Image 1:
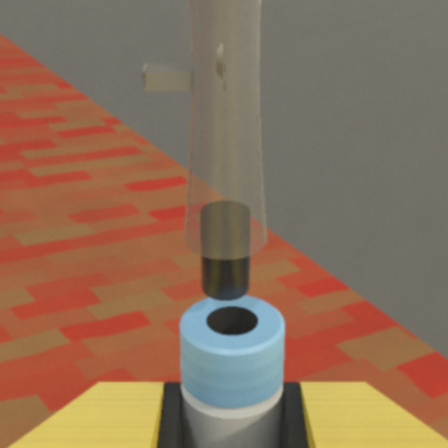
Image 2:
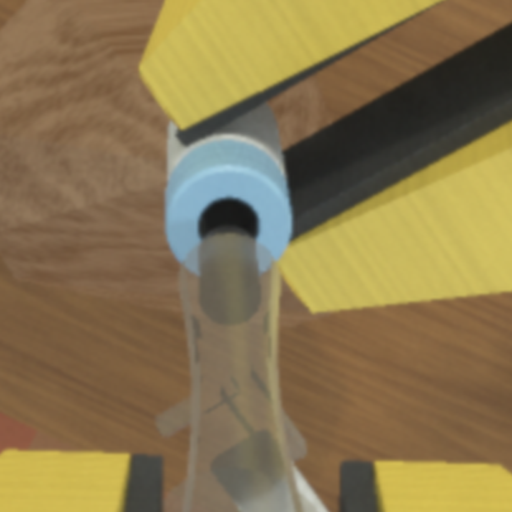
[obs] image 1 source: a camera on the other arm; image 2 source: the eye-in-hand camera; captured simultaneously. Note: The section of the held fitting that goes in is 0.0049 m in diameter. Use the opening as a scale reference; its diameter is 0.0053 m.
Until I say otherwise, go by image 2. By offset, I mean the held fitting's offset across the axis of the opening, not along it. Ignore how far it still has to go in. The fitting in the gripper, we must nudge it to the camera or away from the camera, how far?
To the camera, 0.9 mm.
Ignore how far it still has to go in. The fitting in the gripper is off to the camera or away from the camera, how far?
Away from the camera, 0.9 mm.
